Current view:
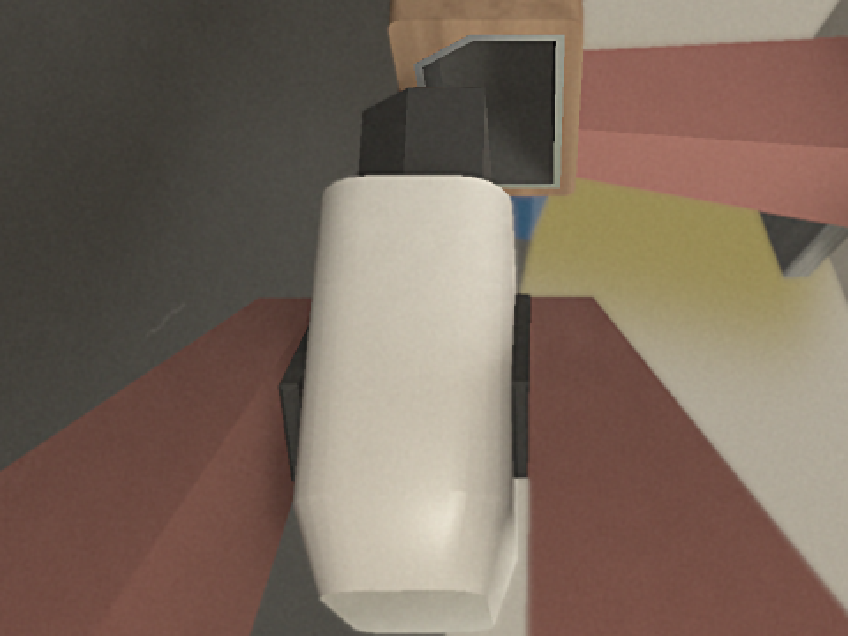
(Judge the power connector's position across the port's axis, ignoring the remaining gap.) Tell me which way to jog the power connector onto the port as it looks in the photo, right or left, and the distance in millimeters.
Right, 5.5 millimeters
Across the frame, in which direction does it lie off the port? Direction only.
left
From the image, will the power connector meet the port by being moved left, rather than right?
No
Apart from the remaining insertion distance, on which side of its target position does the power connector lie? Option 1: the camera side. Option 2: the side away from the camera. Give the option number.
2
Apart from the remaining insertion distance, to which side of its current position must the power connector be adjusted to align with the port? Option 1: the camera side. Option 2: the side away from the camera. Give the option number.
1
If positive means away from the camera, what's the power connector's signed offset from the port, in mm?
+2.5 mm
